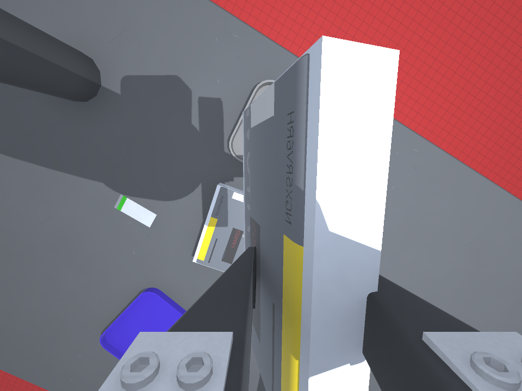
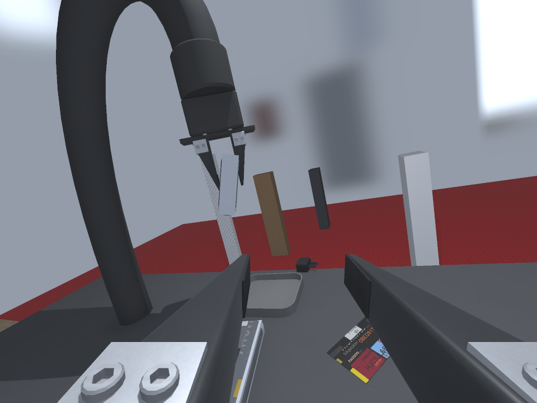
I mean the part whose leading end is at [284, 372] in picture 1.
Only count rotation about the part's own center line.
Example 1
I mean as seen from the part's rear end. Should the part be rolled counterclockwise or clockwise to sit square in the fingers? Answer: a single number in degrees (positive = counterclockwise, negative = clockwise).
-17
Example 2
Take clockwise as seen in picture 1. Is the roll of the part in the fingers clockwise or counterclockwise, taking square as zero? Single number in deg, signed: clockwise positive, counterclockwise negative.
-17
